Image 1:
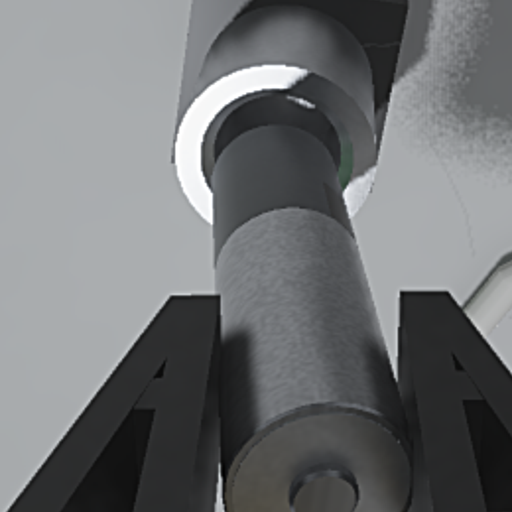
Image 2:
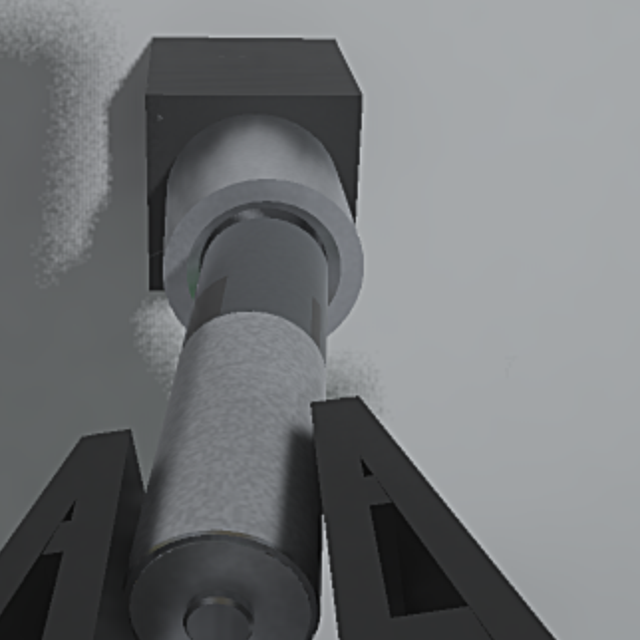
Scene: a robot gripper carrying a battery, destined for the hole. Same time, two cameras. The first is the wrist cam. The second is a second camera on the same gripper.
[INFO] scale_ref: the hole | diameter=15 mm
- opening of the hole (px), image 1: (276, 159)
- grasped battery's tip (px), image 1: (274, 180)
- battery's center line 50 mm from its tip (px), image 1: (322, 488)
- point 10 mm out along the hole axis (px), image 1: (271, 199)
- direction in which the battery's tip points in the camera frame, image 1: [-0.17, -0.34, 0.93]
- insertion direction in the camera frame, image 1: [-0.04, -0.35, 0.94]
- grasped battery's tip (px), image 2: (265, 273)
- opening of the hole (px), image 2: (264, 272)
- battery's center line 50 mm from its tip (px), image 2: (220, 613)
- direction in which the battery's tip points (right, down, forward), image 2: [0.02, -0.40, 0.92]
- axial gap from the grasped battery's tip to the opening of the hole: 0.0029 m
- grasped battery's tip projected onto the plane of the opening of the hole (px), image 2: (263, 261)
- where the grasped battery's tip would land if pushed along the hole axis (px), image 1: (276, 169)
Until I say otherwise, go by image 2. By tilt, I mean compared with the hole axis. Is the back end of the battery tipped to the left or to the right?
left
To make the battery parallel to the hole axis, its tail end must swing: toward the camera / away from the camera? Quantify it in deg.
toward, 1°
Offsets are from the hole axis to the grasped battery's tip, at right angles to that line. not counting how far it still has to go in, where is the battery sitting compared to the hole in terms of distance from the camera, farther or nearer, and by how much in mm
nearer, 1.4 mm
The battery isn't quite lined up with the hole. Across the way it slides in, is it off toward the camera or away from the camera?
toward
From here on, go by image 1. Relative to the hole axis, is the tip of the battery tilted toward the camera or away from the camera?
away
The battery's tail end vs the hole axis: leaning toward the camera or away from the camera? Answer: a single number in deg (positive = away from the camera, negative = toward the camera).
-2
